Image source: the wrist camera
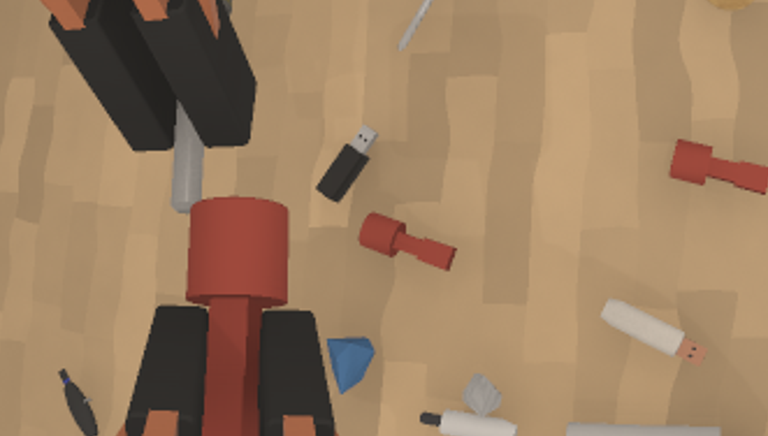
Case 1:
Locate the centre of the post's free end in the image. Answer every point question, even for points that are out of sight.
[185, 211]

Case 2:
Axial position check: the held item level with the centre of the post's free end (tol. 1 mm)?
Yes

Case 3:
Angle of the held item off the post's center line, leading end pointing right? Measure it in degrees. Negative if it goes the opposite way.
0.0

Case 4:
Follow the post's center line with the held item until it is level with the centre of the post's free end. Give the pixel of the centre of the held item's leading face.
[240, 206]

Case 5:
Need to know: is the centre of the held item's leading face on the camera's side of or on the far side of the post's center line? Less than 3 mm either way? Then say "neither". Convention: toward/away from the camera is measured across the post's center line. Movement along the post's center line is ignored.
Camera's side

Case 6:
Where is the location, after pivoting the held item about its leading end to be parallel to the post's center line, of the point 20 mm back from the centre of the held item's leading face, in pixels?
[235, 324]

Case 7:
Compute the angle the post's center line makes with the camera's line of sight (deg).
75.8

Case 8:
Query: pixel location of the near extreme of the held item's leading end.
[242, 196]

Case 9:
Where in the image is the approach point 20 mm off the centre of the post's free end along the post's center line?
[179, 323]

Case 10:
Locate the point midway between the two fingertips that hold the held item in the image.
[233, 348]

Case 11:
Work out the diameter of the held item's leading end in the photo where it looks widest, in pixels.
98

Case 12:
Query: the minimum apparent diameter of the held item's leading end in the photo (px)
25

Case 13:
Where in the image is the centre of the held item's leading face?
[240, 209]

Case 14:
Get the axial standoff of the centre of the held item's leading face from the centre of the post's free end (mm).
0.5

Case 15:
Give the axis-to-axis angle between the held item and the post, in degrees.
0.0
